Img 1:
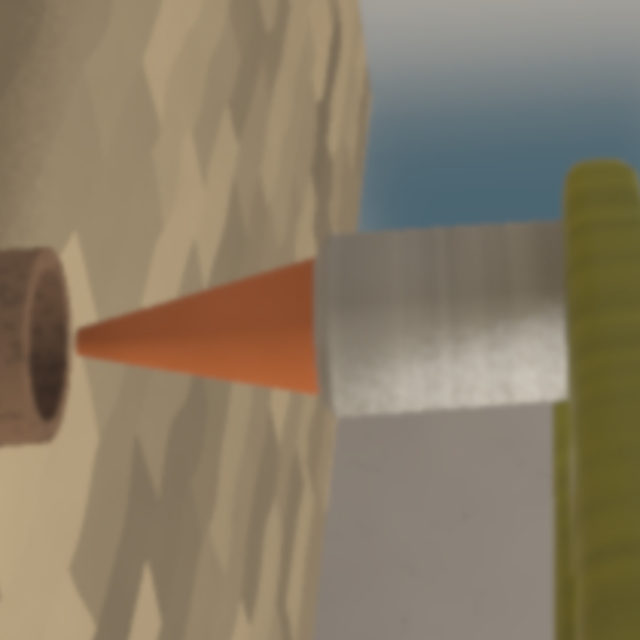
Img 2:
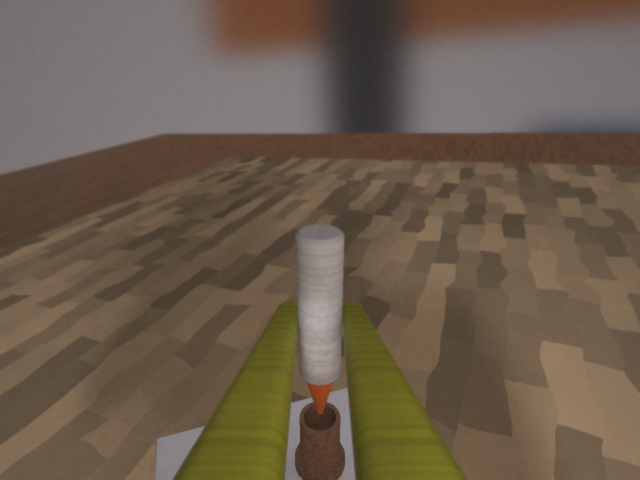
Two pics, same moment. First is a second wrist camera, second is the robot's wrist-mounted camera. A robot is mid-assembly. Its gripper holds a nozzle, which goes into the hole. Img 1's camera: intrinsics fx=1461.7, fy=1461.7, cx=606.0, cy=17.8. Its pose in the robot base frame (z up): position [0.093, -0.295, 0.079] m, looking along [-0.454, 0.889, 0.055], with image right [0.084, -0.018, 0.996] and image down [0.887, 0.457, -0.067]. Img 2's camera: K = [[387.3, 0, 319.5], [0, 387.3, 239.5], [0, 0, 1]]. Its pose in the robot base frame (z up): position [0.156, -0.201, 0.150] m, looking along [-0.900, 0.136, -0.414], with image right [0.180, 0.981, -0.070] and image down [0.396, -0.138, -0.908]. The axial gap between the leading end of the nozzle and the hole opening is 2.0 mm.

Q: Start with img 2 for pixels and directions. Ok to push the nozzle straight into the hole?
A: Yes. It's lined up and straight, so push it straight in.
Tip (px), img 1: (78, 342)
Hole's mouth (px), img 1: (49, 344)
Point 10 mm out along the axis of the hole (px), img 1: (193, 334)
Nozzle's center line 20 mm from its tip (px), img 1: (362, 322)
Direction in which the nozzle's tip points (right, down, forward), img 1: [-0.99, 0.04, -0.13]
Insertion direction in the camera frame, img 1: [-0.99, 0.04, -0.13]
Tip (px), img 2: (320, 412)
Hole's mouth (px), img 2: (320, 416)
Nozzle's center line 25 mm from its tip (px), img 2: (320, 351)
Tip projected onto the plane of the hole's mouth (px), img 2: (320, 416)
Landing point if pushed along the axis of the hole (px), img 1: (49, 344)
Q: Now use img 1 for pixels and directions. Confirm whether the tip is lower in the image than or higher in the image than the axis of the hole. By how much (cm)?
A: 0.00 cm
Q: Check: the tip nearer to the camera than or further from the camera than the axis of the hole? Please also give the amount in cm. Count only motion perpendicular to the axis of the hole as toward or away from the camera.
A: 0.00 cm
